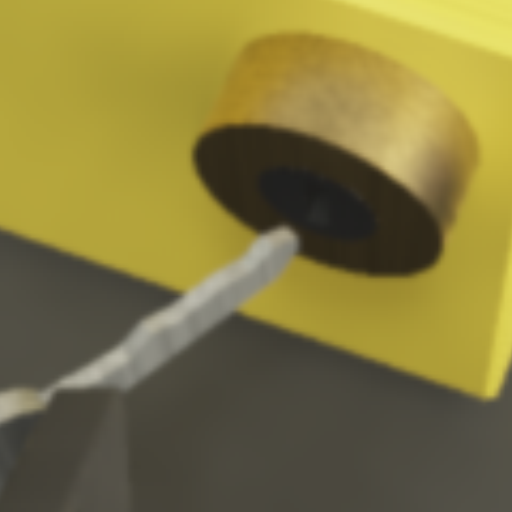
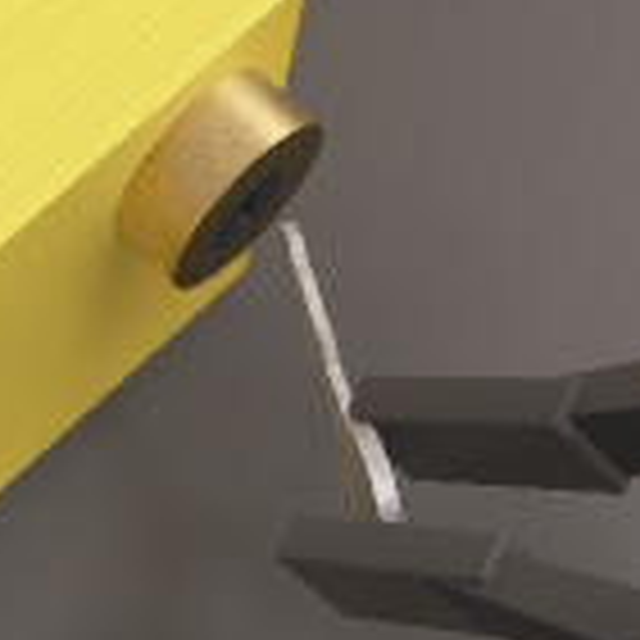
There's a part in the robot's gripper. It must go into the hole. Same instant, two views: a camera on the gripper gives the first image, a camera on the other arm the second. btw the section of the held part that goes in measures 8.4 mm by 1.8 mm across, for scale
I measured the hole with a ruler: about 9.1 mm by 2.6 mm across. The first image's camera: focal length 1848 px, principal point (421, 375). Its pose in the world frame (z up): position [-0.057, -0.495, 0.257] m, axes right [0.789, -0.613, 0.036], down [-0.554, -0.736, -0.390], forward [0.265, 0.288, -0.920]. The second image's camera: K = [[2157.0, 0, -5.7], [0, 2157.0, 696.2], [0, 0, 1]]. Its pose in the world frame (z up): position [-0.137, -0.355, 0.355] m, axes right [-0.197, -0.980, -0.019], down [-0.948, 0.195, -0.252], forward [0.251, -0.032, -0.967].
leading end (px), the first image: (291, 238)
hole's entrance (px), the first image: (317, 204)
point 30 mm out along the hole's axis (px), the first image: (213, 438)
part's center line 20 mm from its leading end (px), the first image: (143, 347)
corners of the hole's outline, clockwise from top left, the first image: (305, 180), (327, 188), (328, 227), (307, 219)
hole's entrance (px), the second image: (248, 208)
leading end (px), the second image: (287, 226)
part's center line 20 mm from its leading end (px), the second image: (327, 355)
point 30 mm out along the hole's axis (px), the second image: (400, 349)
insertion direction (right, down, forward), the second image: [-0.69, -0.70, 0.20]
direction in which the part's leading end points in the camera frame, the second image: [-0.24, -0.94, 0.24]
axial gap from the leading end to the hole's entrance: 7 mm
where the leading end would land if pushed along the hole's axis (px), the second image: (251, 193)
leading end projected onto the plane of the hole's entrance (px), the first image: (315, 183)
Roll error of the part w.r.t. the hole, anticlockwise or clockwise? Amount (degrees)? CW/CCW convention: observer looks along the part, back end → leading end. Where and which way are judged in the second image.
2° anticlockwise
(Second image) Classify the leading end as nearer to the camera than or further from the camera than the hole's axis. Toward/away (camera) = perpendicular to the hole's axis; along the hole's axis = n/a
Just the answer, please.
nearer
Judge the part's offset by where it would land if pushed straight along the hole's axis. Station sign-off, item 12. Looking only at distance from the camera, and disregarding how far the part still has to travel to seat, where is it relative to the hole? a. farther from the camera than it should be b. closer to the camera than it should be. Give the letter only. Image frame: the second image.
b
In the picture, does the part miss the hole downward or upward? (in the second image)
It misses upward in the picture.
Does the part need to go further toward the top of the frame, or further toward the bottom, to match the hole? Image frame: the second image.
Further toward the bottom
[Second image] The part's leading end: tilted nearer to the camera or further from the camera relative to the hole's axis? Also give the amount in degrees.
12° further
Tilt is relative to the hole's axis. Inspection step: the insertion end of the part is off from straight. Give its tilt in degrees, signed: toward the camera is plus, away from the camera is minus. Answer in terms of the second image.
-12°
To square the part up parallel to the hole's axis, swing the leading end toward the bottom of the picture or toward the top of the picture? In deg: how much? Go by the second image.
27° down
